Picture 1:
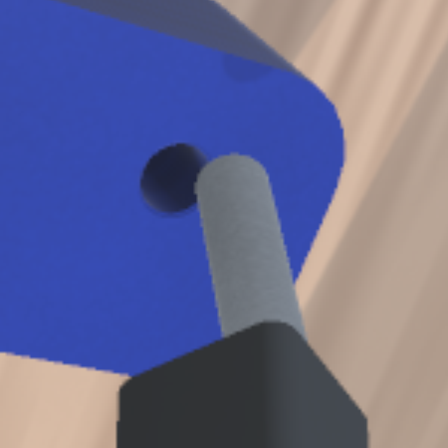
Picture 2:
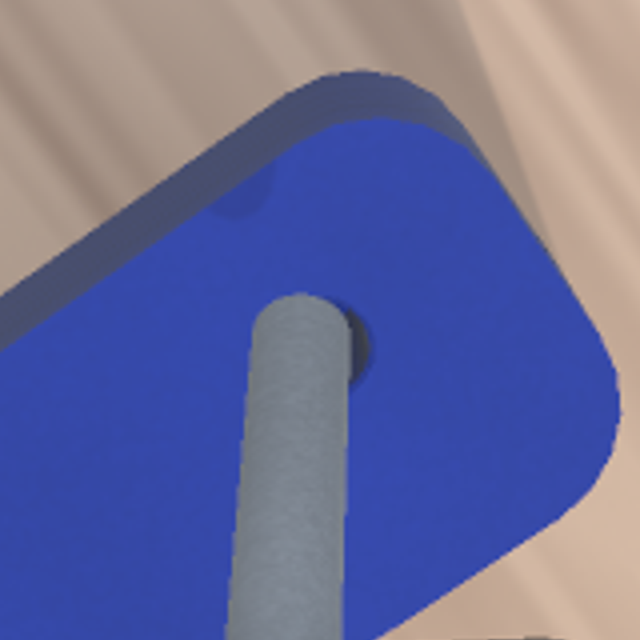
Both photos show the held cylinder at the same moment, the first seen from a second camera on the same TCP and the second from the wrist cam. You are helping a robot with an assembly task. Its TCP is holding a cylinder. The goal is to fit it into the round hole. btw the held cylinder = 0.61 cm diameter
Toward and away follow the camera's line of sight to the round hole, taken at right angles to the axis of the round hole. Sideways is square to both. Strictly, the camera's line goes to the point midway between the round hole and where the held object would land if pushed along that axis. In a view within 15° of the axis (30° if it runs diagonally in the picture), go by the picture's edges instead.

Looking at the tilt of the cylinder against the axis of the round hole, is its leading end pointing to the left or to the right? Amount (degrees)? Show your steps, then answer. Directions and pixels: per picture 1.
Leading end at [232, 186]
10 mm back along its center line: [246, 252]
If it were straight, that would be at [282, 237]
The difference has a component of 36.9 px to the left
At about 12.63 px/mm, that's 36.9 / 12.63 = 2.9 mm
Its tail end leans asin(2.9 / 10) = 17° that way, so its leading end points to the right
=> right, 17°
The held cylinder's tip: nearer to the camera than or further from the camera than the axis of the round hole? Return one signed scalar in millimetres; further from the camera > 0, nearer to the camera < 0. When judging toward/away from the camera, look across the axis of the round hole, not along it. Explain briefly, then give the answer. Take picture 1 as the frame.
Picture 1: leading end at [232, 186], round hole at [177, 180]
Picture 2: leading end at [301, 337], round hole at [319, 349]
Let g be the gap along the axis, d the offset away from picture 1's camera, and s the offset to the right in picture 1
s ≈ 3.0 mm
In picture 1 it looks 3.5 mm out along the axis: 0.55 g + 0.84 d - 0.01 s = 3.5
In picture 2 it looks -1.0 mm across the axis (right is positive): 1.0 d + 0.03 s = -1.0
Solving: g = 8.1 mm, d = -1.1 mm
=> -1.1
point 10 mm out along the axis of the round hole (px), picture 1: [223, 228]
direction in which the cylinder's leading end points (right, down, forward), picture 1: [-0.17, -0.61, 0.78]
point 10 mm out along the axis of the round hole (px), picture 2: [326, 388]
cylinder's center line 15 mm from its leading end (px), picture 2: [293, 472]
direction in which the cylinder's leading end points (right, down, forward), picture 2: [0.02, -0.60, 0.80]
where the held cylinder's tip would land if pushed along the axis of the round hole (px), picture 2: [297, 307]
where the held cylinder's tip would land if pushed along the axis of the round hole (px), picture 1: [194, 148]
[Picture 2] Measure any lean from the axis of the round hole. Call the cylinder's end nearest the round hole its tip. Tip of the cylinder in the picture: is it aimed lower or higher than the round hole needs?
higher
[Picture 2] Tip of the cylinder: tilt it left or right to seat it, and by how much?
Left by 4°
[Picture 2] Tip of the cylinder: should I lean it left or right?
Left.
